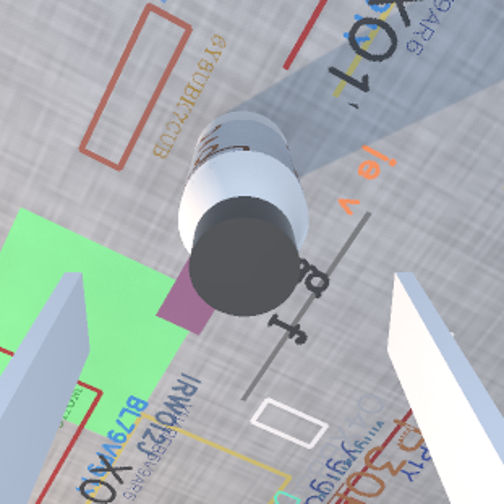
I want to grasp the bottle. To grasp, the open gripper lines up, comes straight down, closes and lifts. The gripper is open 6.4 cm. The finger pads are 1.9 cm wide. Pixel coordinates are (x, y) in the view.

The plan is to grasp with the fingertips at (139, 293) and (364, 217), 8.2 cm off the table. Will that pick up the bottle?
Yes.
